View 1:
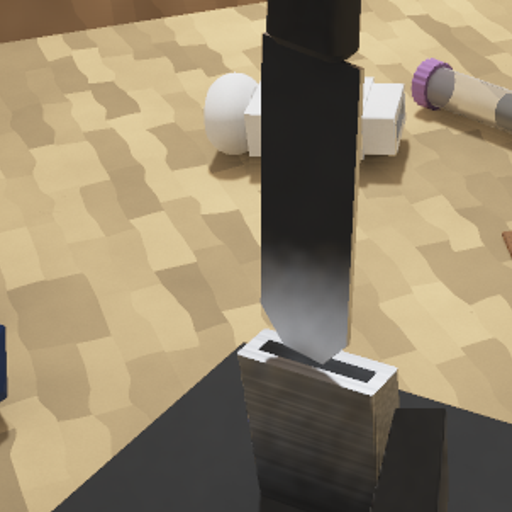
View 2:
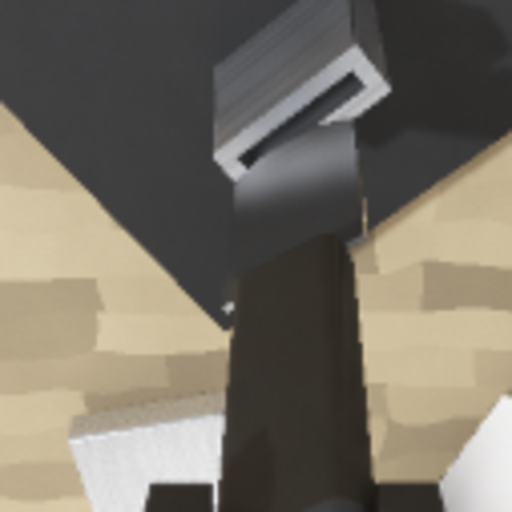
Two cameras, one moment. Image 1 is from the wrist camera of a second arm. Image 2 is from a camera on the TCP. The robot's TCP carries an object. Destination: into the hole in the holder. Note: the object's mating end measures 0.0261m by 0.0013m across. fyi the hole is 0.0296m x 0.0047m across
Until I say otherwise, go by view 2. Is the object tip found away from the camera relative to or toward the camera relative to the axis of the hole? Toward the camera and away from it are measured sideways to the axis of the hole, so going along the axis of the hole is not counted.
away
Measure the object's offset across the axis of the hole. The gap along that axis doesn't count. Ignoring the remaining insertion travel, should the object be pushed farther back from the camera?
No.
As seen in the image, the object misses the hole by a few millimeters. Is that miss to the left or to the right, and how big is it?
To the left, 1.4 mm
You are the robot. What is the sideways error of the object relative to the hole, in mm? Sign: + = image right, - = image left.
-1.4 mm
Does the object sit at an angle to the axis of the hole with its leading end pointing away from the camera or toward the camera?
away
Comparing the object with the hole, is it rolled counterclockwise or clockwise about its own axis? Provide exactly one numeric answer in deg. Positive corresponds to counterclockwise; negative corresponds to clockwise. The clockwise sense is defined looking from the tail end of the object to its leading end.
-10
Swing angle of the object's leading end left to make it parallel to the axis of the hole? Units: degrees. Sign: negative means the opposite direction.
1
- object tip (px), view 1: (303, 354)
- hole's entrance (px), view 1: (316, 360)
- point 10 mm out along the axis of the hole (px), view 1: (312, 324)
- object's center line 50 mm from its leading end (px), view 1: (309, 145)
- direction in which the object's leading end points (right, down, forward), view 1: [-0.12, 0.81, 0.57]
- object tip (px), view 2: (294, 139)
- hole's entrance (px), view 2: (300, 123)
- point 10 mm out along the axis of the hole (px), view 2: (301, 145)
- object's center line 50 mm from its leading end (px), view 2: (294, 230)
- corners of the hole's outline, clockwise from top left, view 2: (236, 158), (352, 69), (366, 87), (250, 174)
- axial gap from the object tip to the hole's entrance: 1.9 mm
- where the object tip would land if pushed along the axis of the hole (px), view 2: (294, 135)
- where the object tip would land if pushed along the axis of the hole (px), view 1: (304, 360)
